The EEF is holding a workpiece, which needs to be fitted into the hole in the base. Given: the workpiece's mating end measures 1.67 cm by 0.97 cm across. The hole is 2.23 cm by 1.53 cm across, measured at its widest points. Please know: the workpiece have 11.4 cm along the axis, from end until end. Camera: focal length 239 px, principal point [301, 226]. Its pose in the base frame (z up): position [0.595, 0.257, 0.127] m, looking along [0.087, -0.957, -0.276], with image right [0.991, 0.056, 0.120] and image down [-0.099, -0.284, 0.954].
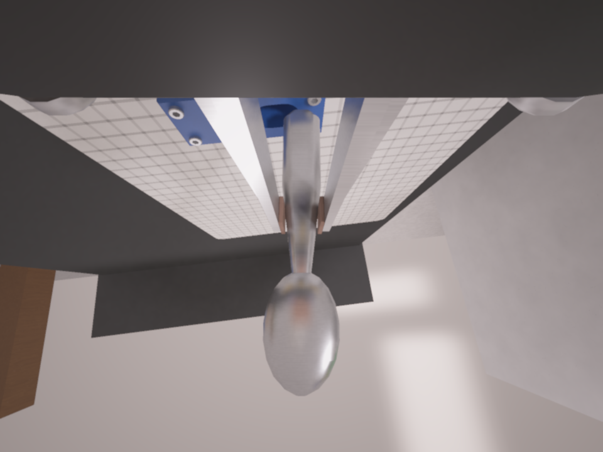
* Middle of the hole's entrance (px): [276, 116]
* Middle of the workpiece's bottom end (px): [301, 114]
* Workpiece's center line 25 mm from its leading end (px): [301, 161]
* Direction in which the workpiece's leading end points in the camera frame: [0.00, -0.96, 0.27]
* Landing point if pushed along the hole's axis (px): [300, 109]
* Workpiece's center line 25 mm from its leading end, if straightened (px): [308, 161]
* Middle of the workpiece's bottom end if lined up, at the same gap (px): [277, 121]

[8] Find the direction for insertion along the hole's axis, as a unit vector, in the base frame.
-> [0.00, 0.00, -1.00]

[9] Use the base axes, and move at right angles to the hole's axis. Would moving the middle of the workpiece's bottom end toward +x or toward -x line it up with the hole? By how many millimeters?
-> 12 mm -x

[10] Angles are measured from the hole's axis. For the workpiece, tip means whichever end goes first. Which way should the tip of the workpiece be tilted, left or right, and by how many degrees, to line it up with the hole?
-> Left, 7.0 degrees

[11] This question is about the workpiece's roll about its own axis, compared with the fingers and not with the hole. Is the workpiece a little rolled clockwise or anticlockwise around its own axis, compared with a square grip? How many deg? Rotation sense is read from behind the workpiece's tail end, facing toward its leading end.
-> 0.0°

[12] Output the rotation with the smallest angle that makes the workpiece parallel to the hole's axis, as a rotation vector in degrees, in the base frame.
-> [-1, 7, 0]

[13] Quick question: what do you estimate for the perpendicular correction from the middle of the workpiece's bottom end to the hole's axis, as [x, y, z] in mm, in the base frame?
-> [-11.6, -3.9, 0.0]

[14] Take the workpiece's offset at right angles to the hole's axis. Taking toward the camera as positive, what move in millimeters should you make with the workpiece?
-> -3 mm

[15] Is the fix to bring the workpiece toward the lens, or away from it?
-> Away from the lens, 3 mm.
